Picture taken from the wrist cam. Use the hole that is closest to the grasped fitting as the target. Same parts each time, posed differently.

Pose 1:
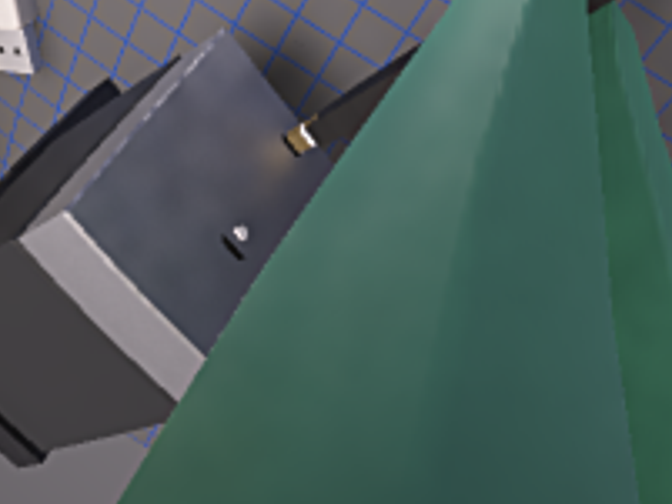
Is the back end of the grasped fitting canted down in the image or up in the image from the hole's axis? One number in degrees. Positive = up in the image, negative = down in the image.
0.0

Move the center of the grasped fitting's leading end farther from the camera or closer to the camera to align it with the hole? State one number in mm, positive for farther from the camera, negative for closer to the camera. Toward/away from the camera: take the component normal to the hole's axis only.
0.0

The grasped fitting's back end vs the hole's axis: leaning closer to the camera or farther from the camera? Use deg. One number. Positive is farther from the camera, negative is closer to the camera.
0.3

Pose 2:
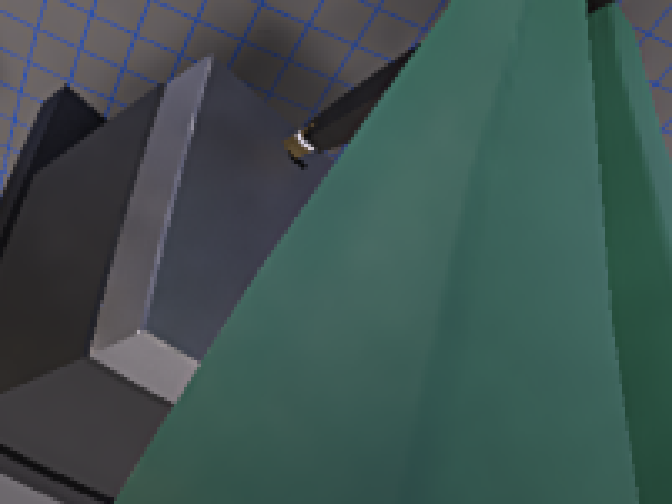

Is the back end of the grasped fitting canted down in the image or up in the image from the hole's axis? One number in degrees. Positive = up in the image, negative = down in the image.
-0.8

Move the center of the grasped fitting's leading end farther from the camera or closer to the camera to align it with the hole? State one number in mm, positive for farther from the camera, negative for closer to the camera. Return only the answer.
1.2

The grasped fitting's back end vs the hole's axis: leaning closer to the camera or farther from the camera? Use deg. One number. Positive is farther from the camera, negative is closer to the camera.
0.5

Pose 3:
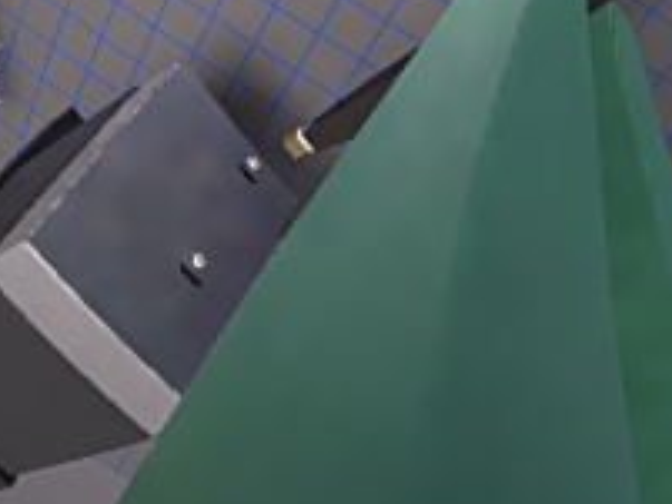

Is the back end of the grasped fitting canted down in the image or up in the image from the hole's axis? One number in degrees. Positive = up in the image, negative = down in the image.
0.0

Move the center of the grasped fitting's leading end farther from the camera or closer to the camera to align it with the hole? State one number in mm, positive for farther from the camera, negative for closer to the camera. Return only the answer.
0.0

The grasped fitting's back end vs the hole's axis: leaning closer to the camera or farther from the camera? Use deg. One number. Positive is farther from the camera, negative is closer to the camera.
0.0

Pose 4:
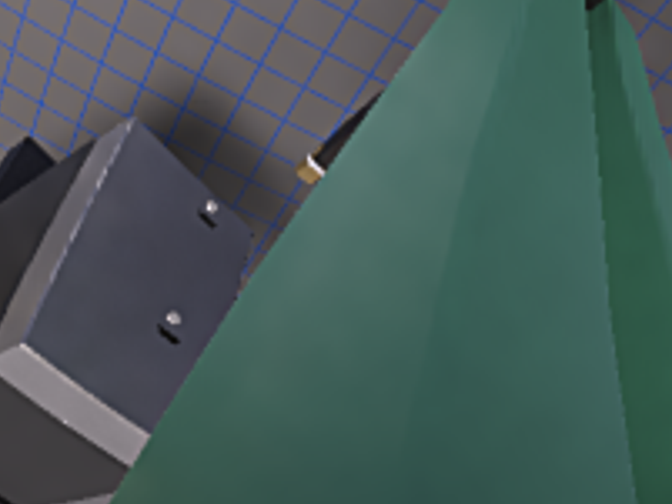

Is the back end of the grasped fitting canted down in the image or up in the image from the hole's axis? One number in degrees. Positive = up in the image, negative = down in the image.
5.5

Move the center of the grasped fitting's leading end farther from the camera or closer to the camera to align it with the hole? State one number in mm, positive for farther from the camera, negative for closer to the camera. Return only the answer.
3.2

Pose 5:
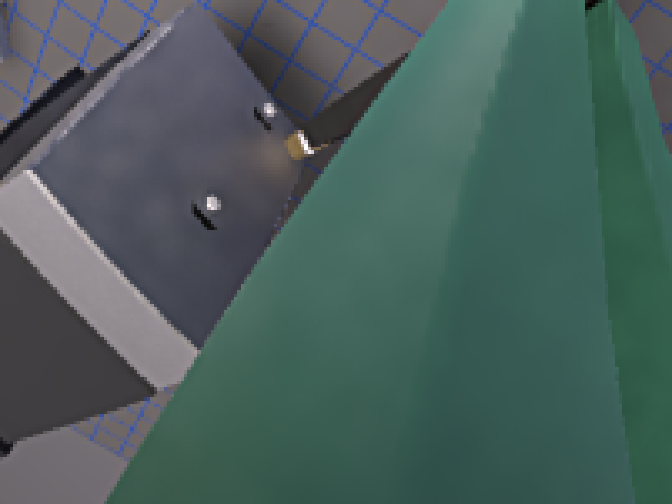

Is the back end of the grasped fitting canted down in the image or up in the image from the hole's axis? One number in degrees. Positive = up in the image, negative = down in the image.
0.0

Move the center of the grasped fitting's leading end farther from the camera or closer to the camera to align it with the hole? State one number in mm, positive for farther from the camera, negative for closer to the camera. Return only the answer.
-2.0

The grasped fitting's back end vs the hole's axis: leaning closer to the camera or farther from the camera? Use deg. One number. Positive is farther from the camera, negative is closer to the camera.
0.0
